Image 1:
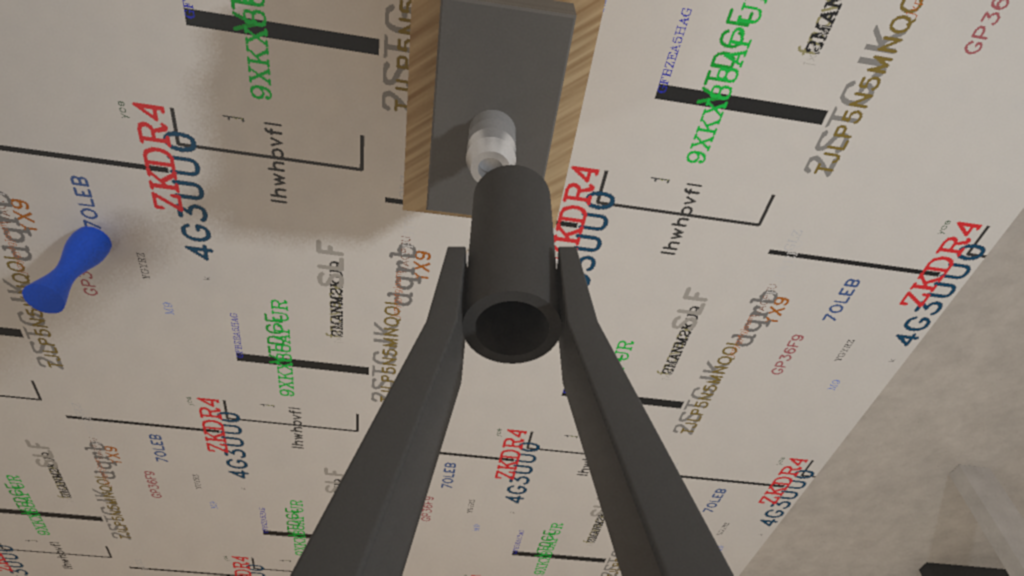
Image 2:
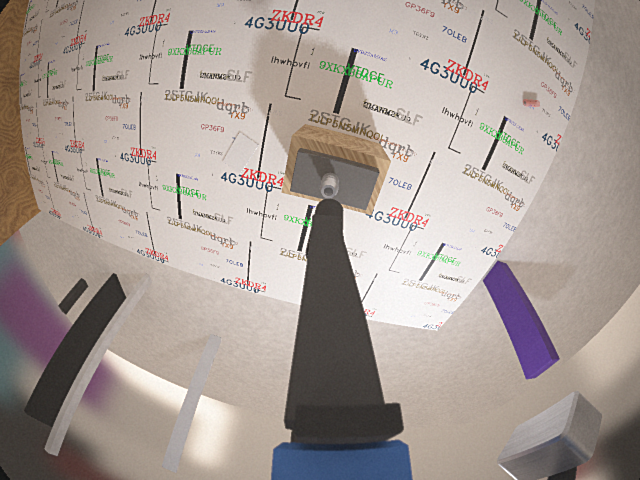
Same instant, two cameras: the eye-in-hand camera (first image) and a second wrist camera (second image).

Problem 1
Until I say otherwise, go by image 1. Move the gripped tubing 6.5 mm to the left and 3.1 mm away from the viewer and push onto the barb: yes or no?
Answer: Yes. It's already straight, so go ahead.
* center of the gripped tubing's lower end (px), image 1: (512, 198)
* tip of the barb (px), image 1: (490, 169)
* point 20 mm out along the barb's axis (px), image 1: (488, 204)
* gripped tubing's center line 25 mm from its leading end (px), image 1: (512, 251)
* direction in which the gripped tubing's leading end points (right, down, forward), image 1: [0.00, -0.64, 0.77]
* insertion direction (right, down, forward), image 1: [0.00, -0.64, 0.77]
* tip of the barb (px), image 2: (328, 191)
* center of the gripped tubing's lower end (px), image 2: (329, 211)
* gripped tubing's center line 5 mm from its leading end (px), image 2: (329, 214)
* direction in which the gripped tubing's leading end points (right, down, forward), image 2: [0.08, -0.56, 0.82]
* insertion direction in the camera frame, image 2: [0.08, -0.56, 0.82]
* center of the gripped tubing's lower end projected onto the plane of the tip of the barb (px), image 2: (331, 199)
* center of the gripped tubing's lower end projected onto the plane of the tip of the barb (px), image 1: (512, 160)
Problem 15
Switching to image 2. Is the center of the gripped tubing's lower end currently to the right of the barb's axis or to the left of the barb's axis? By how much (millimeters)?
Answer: 3.1 mm right
